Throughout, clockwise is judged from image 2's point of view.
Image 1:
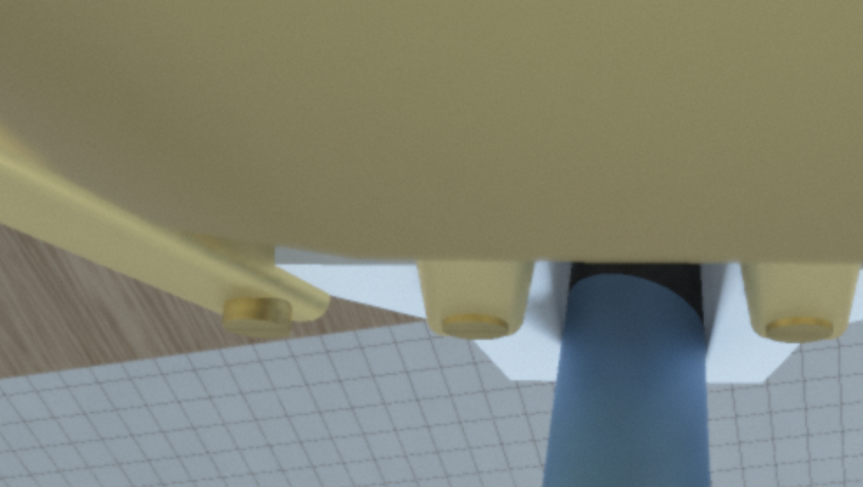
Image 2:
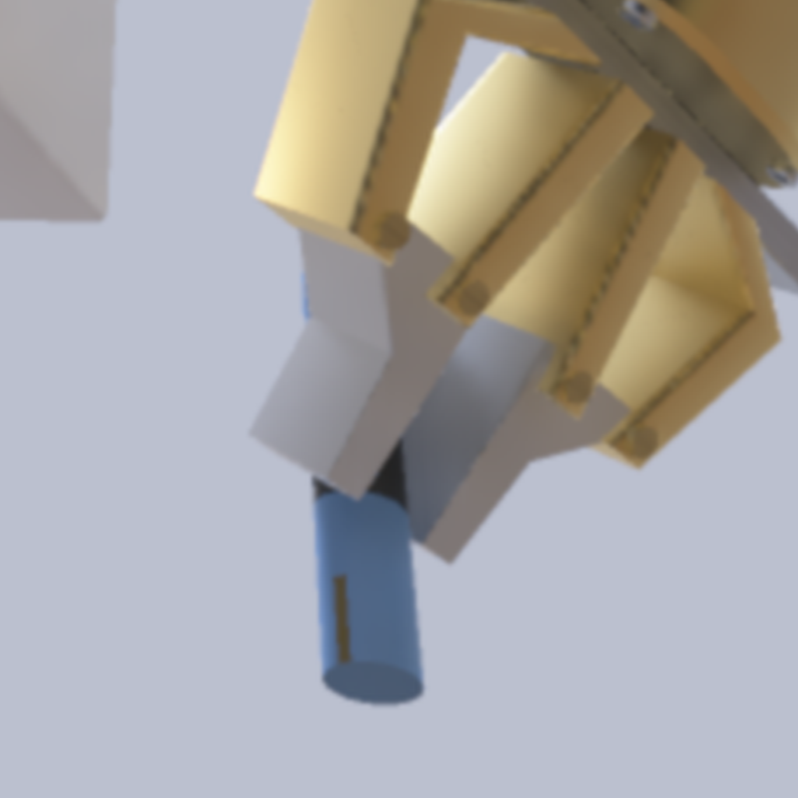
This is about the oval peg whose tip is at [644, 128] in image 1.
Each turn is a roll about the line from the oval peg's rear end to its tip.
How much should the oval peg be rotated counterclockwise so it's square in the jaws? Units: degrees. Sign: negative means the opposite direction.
-24.4

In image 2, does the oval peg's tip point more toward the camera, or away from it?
toward

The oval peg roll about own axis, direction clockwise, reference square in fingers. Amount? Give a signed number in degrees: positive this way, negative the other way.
-24.4
